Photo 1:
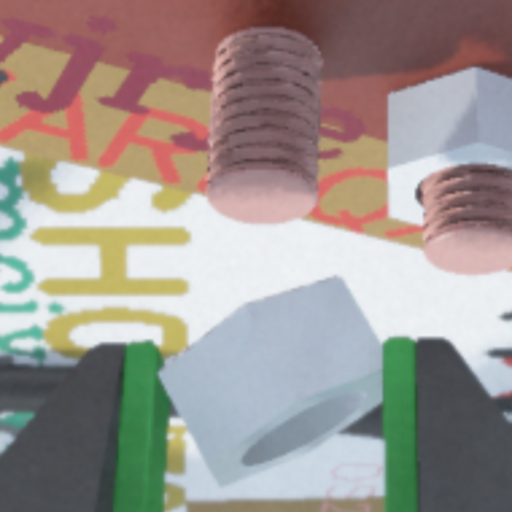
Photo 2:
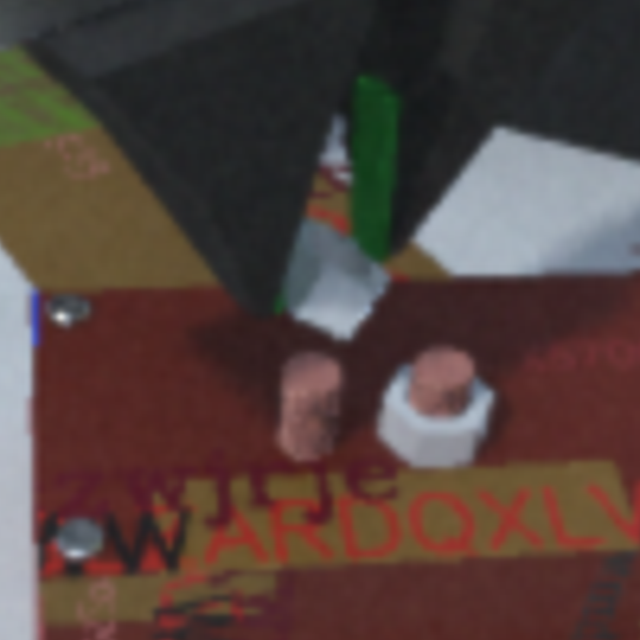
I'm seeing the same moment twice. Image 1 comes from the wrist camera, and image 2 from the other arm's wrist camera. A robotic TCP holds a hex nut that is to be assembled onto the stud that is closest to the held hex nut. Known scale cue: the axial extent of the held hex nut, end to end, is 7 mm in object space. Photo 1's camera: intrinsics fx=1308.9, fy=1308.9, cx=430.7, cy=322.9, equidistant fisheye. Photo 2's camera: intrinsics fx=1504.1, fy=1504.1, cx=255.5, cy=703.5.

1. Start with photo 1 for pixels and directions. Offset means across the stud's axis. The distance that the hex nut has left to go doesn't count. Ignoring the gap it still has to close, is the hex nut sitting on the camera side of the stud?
Yes
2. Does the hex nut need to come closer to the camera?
No.
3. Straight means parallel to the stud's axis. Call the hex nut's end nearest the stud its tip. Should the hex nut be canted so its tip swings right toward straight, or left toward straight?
Right
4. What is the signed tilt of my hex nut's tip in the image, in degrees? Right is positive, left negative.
-30°
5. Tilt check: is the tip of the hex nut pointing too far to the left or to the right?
left
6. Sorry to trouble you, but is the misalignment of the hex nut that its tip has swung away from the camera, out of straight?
No
